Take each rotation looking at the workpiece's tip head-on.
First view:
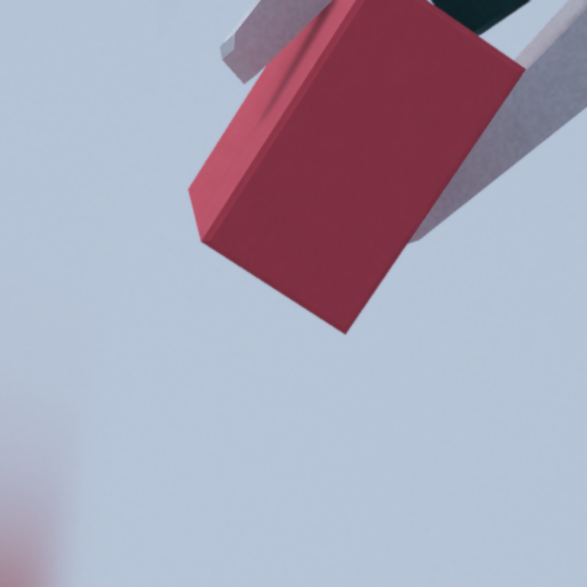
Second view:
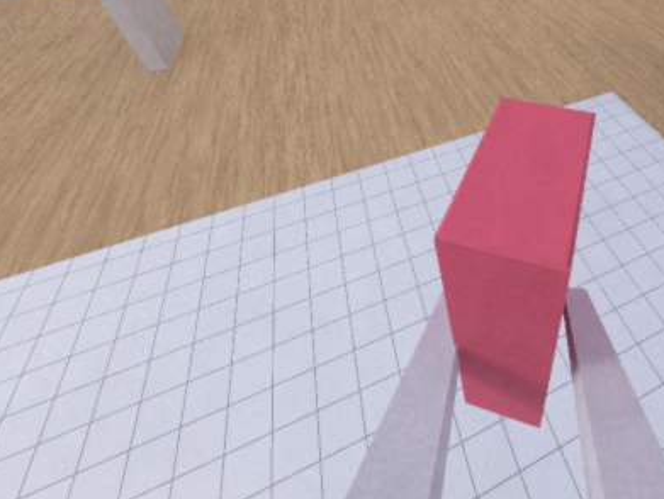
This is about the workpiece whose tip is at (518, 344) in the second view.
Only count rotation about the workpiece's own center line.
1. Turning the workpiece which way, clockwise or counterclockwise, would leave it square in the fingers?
Clockwise
